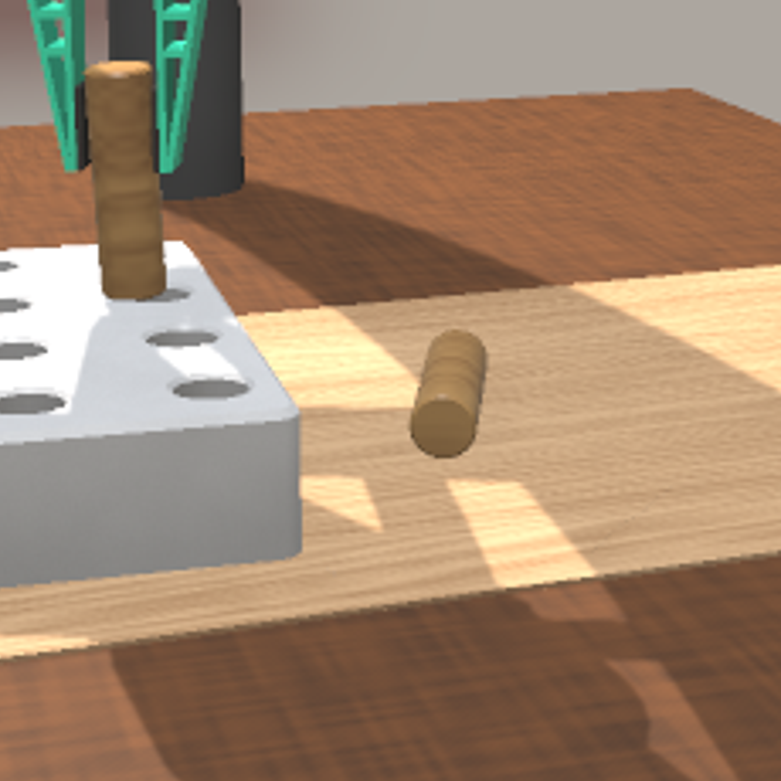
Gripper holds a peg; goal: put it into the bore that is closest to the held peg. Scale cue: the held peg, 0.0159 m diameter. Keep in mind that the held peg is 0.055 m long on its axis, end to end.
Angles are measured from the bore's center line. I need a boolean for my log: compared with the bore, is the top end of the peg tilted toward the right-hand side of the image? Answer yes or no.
no
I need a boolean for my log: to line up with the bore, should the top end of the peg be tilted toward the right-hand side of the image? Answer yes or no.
yes
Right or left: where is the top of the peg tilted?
left
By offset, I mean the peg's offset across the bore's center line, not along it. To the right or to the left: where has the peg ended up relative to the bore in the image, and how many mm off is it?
To the left, 6 mm
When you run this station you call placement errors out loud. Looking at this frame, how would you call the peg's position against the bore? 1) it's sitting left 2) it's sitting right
1
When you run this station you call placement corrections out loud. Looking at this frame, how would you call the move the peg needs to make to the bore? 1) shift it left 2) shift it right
2
